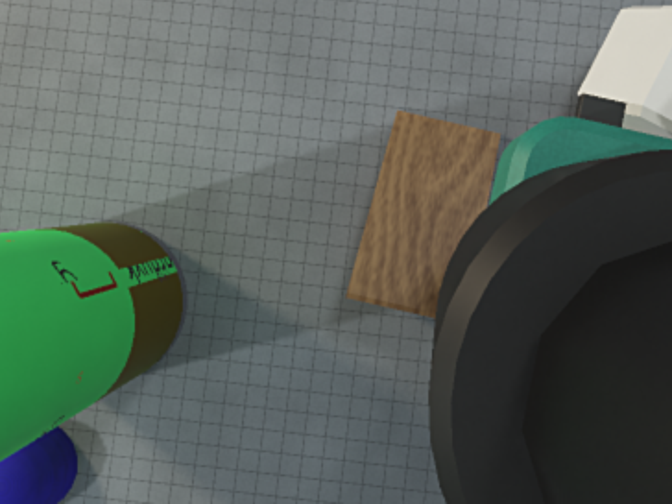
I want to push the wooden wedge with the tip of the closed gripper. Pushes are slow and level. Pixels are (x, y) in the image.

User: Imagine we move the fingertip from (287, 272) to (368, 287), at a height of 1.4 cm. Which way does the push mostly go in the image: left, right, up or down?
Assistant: right

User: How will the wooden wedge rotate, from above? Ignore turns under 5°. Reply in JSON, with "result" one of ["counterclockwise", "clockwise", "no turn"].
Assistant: {"result": "counterclockwise"}
